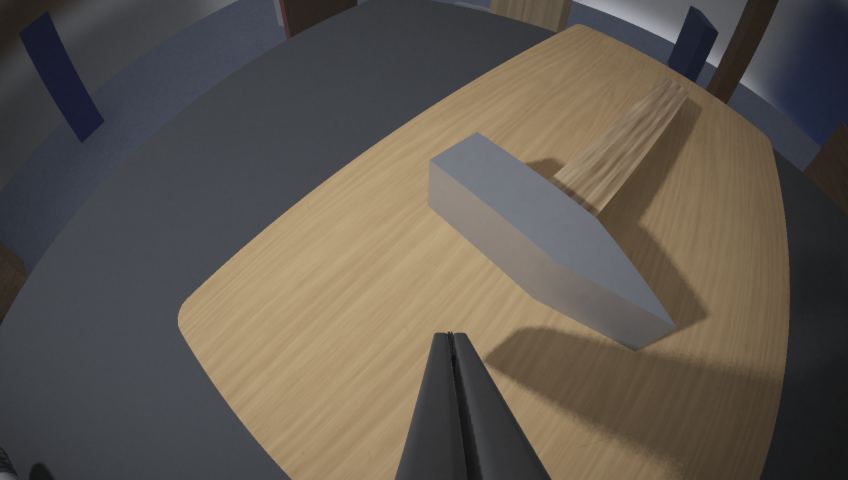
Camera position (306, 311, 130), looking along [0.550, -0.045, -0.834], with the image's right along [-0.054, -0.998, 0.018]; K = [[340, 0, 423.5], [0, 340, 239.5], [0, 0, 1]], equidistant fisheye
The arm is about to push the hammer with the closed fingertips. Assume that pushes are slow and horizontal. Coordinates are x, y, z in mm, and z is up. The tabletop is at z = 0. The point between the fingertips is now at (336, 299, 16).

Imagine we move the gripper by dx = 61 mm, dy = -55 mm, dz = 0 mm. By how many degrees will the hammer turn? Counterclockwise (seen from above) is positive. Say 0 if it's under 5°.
0
